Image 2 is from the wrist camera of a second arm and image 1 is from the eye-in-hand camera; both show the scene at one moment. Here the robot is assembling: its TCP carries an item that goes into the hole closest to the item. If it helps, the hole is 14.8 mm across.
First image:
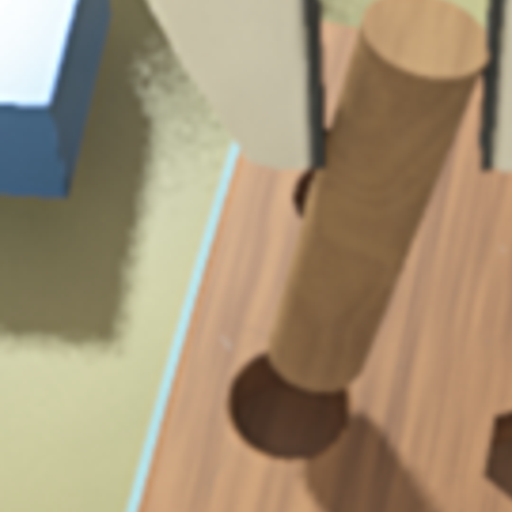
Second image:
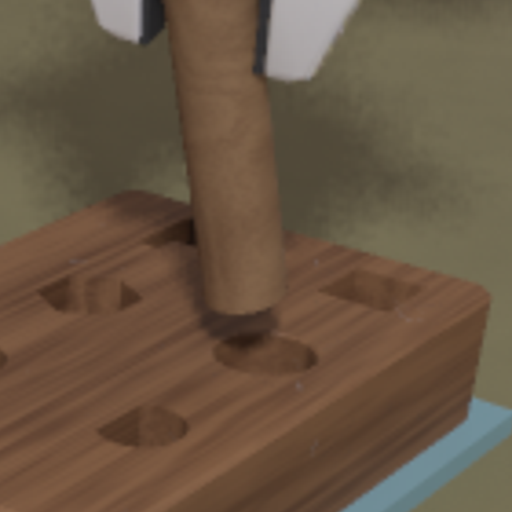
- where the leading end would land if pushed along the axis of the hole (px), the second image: (239, 355)
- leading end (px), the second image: (246, 292)
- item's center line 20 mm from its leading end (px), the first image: (354, 241)
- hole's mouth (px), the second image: (265, 352)
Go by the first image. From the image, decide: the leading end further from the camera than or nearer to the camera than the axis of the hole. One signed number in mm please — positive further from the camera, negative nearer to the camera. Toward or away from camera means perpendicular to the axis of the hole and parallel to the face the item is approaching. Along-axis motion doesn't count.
+2.9
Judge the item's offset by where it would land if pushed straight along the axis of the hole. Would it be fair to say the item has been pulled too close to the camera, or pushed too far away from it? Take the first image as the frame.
pushed
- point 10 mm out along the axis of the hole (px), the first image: (292, 368)
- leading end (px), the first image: (317, 350)
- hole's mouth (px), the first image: (289, 403)
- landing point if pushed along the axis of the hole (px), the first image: (314, 383)
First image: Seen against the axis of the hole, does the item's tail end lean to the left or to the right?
right
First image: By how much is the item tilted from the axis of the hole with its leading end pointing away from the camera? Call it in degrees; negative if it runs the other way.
-11
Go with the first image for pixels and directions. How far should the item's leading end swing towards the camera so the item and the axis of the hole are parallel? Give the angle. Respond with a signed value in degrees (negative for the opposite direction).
-11
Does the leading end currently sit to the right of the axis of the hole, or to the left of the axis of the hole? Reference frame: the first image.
right
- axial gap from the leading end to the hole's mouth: 9.6 mm
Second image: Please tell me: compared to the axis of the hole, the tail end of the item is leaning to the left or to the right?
left
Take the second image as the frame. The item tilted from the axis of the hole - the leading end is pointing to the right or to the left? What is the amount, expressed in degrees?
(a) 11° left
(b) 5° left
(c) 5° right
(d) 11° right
d
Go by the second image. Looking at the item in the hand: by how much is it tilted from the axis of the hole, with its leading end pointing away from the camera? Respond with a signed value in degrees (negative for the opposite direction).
+7
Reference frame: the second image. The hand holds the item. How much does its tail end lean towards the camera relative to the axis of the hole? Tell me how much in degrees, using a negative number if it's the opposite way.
+7
